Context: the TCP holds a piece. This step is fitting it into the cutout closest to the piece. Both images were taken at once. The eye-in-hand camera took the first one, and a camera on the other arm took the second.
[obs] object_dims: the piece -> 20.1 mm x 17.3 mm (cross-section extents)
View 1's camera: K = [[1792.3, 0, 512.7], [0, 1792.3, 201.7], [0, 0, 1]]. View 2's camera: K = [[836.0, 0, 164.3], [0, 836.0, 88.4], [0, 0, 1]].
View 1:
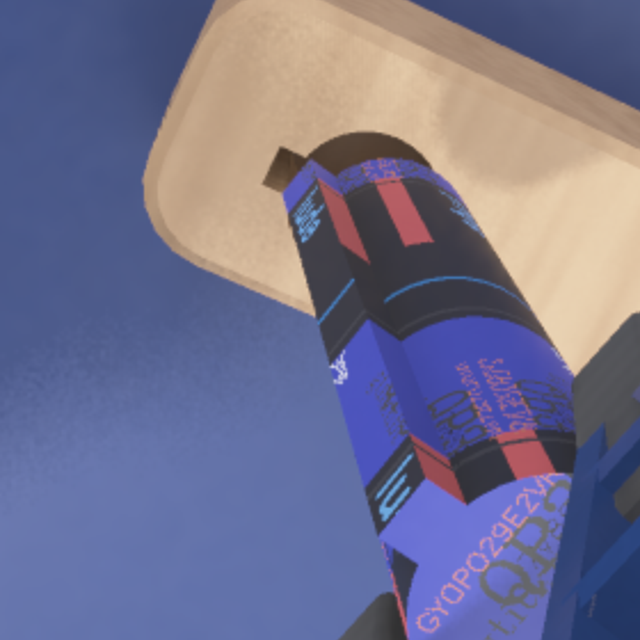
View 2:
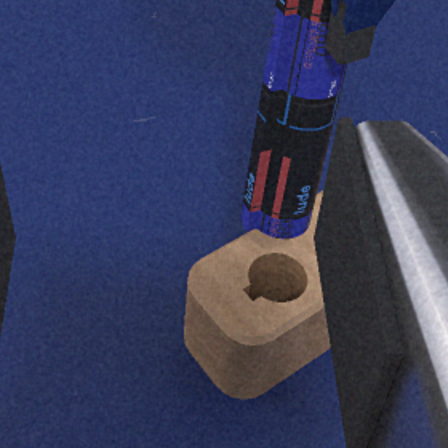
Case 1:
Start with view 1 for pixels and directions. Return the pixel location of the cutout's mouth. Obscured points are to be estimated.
(365, 207)
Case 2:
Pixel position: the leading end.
(386, 242)
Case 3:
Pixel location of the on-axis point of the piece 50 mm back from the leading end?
(474, 438)
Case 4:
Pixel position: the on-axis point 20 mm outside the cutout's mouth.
(368, 262)
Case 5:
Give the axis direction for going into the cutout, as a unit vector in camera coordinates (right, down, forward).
[-0.10, -0.28, 0.96]
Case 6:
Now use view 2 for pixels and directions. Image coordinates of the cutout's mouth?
(277, 277)
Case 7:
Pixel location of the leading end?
(279, 216)
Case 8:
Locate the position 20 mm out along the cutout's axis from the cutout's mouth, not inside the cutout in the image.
(286, 234)
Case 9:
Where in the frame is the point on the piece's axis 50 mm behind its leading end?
(309, 71)
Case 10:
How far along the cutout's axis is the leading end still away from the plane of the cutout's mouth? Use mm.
23.9 mm
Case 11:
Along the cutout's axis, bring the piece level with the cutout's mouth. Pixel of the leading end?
(270, 268)
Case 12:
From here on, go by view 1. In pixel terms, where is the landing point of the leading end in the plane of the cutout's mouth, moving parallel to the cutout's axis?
(380, 179)
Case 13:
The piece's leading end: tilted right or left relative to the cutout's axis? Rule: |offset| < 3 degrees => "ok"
left
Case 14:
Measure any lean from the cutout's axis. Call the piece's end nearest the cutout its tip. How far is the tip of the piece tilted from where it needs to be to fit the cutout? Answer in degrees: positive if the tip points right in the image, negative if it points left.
-6°
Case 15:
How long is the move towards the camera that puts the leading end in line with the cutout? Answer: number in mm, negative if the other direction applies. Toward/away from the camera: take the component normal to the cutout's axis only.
-3.2
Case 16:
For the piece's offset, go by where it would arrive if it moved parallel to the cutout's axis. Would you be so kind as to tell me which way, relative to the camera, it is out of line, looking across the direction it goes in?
Toward the camera
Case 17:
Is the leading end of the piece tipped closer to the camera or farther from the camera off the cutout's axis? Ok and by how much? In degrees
0 degrees
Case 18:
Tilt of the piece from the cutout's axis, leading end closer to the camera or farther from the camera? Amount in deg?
0 degrees
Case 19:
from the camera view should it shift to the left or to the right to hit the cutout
to the left
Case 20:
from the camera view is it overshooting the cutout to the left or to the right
to the right
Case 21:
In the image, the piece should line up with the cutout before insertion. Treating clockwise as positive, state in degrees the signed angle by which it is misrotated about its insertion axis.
+13°
